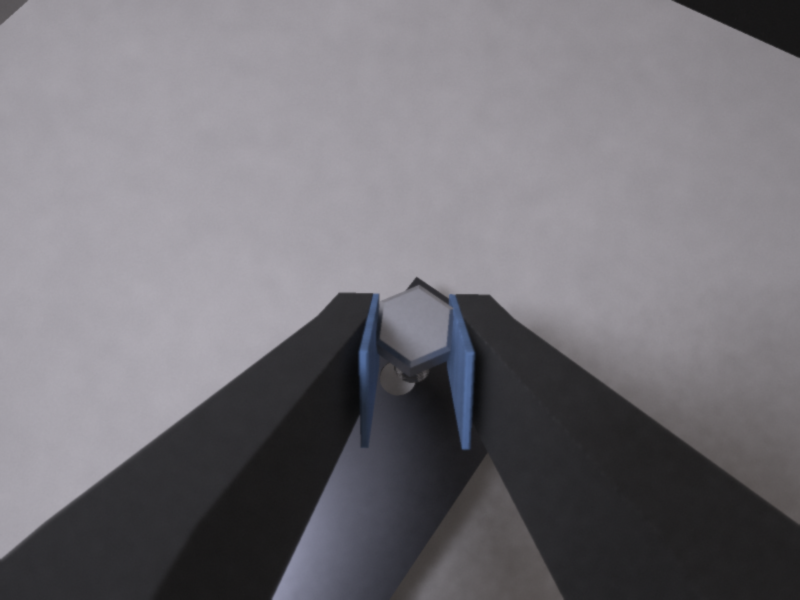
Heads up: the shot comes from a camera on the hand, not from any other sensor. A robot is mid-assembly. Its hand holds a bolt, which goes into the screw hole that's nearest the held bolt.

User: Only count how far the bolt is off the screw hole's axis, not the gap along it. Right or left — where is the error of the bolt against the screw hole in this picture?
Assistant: Right
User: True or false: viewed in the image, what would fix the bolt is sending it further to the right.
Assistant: False
